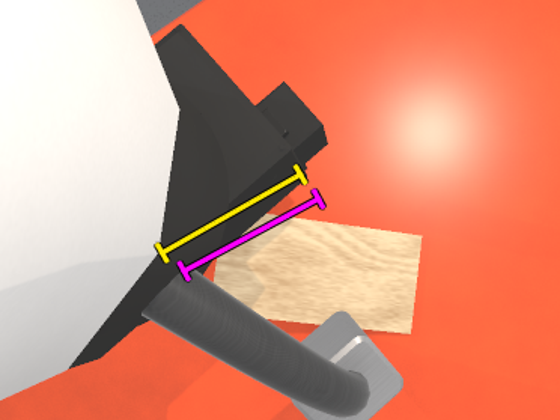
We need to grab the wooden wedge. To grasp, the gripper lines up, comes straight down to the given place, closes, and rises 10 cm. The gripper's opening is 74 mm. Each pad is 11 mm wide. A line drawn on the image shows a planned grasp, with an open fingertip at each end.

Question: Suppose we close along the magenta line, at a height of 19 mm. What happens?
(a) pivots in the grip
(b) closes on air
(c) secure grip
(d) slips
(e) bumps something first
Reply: d
